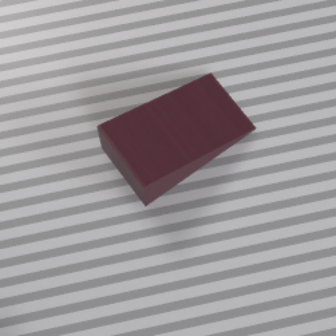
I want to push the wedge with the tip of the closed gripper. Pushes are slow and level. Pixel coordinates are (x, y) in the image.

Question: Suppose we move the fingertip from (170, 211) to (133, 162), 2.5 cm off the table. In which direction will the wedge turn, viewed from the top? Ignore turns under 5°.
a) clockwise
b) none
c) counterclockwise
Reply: a
